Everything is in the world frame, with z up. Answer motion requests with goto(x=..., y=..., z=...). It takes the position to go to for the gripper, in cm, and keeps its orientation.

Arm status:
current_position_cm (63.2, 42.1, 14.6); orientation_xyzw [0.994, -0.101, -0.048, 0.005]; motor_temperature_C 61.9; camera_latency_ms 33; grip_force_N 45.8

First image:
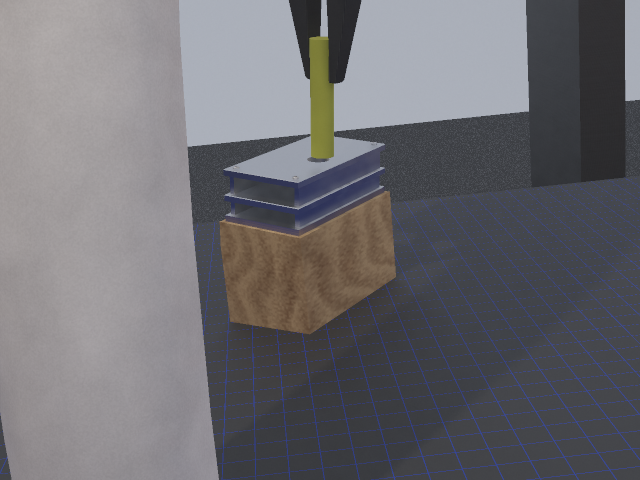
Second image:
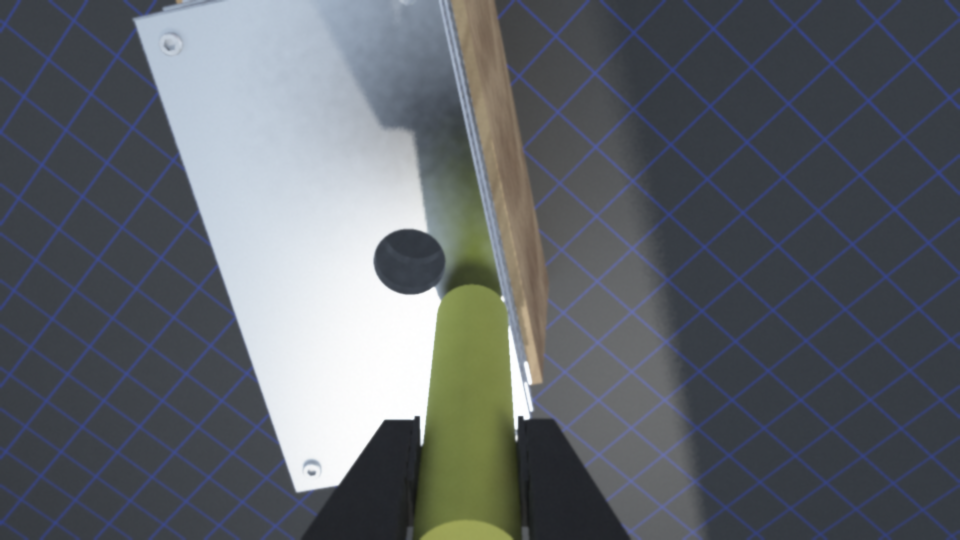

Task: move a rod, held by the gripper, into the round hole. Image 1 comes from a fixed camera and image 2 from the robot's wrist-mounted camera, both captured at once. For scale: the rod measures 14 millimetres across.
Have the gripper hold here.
goto(x=63.2, y=42.1, z=14.6)
